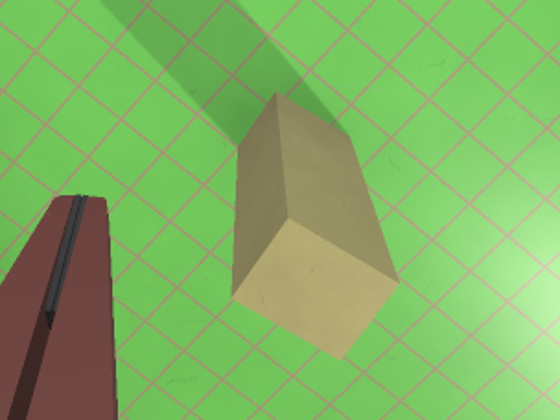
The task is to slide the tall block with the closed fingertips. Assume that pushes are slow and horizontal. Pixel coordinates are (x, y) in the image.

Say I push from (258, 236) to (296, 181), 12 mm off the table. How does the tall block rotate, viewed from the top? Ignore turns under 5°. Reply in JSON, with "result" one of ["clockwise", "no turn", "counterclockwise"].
{"result": "counterclockwise"}
